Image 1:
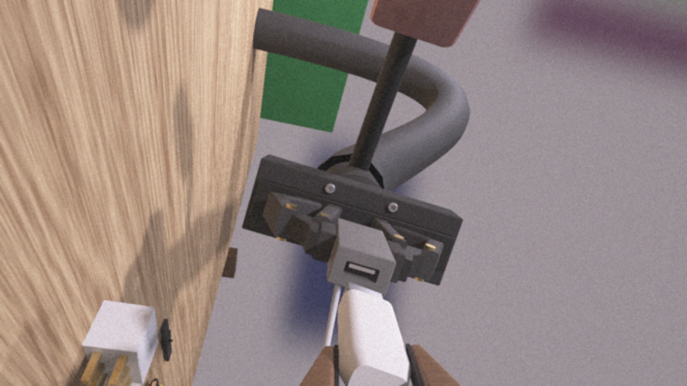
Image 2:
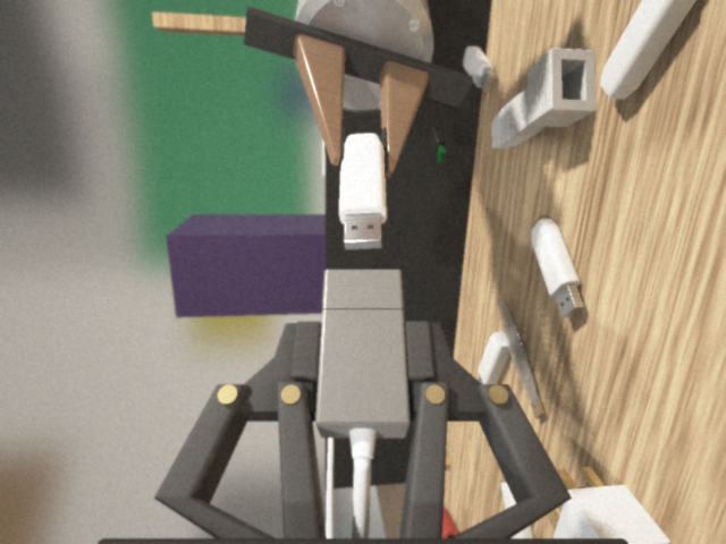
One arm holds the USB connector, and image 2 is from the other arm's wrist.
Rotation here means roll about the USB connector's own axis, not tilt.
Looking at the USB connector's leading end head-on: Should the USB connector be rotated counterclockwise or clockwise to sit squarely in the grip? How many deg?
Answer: 22° clockwise
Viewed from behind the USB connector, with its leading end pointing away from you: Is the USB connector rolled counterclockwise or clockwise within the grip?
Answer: Clockwise
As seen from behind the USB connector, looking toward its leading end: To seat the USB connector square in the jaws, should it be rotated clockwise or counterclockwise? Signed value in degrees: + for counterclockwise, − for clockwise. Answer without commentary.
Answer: +22
